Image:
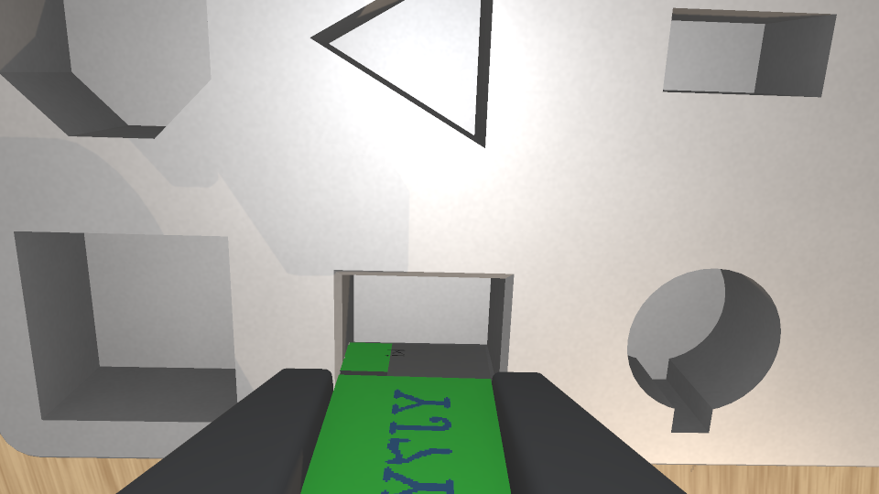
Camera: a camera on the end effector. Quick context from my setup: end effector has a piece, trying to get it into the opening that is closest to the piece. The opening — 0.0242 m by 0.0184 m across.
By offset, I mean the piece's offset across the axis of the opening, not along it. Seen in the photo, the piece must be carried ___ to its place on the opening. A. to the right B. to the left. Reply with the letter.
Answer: A

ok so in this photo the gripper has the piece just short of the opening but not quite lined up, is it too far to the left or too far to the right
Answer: too far to the left

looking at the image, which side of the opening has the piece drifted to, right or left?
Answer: left

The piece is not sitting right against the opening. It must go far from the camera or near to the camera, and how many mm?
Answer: Near to the camera, by 1.4 mm.

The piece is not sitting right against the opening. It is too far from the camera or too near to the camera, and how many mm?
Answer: Too far from the camera, by 1.4 mm.

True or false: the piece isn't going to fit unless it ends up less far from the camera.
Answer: True
